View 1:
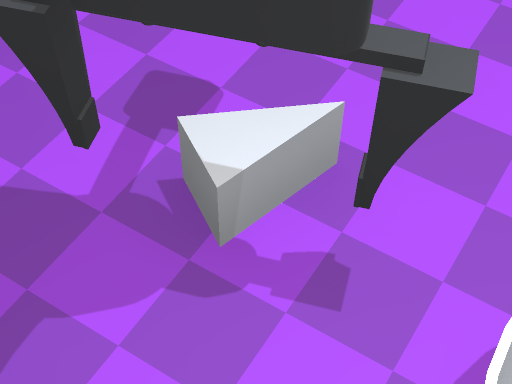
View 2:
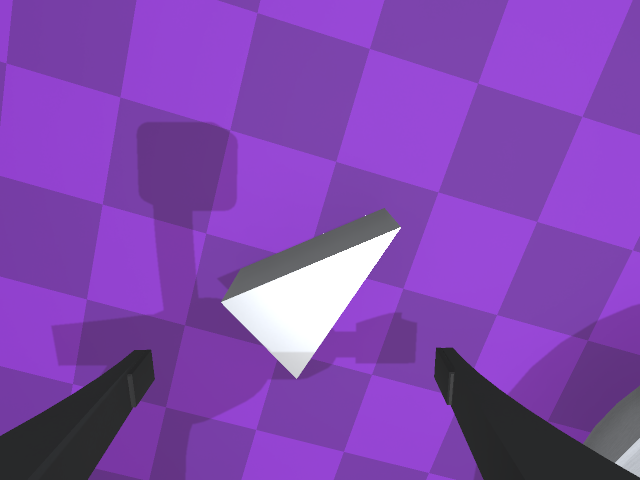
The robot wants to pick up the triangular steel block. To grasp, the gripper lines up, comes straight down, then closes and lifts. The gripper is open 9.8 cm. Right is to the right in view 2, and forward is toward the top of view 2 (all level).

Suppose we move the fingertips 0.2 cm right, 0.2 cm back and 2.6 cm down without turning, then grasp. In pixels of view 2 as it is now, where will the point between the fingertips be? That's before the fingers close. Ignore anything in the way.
[303, 333]

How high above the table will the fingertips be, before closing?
1.3 cm

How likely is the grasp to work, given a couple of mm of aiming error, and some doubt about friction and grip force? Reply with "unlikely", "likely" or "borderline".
borderline
